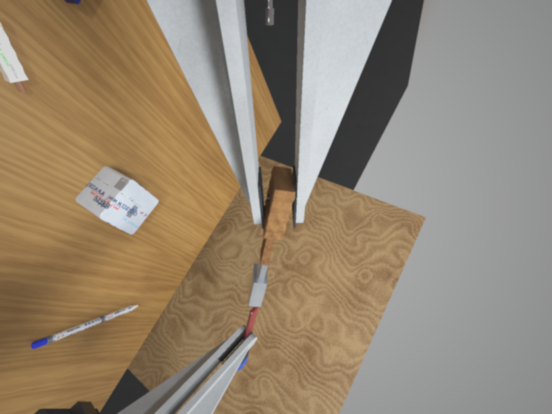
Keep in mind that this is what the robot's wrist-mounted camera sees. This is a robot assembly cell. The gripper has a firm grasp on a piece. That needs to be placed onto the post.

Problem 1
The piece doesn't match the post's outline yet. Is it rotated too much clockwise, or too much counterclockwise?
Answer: It's rotated too much counterclockwise.
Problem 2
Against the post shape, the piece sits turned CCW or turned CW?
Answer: CCW
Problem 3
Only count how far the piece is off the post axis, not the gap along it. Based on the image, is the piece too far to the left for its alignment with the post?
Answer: Yes
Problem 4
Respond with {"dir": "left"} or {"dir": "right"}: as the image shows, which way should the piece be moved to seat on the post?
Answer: {"dir": "right"}
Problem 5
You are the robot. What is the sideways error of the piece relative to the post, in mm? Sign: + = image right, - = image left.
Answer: -2 mm
